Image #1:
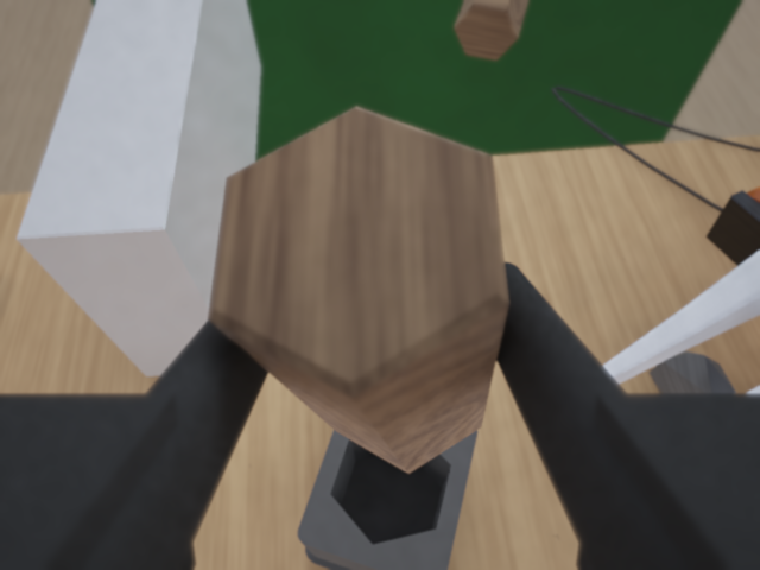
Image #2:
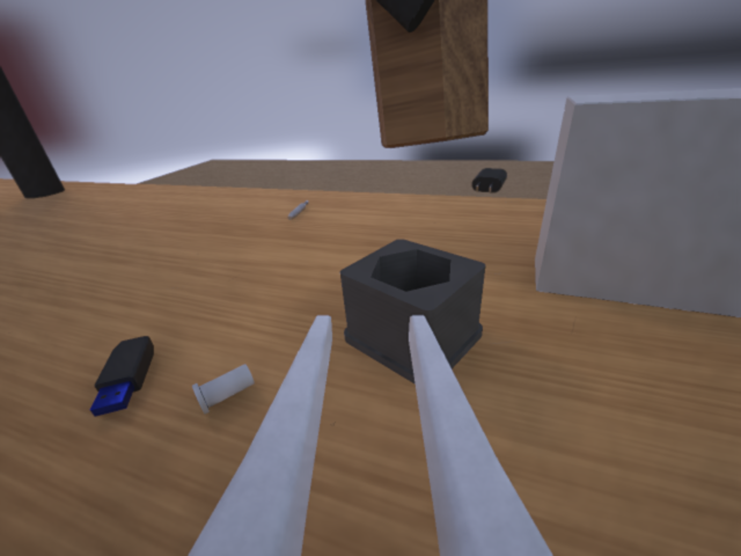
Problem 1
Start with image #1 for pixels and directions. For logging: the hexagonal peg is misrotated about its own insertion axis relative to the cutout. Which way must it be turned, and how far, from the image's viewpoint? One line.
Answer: clockwise 17 degrees

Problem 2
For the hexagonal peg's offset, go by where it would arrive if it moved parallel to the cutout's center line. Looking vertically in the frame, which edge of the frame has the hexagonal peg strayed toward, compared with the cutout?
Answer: The top edge

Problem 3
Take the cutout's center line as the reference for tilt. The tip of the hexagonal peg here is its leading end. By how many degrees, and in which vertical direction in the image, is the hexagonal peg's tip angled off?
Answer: 7° up

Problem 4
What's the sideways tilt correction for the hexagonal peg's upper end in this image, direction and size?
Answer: Right, 7°

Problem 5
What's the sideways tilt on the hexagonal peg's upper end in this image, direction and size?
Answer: Left, 7°

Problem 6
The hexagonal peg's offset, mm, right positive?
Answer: 3.3 mm

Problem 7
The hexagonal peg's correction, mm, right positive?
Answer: -3.3 mm
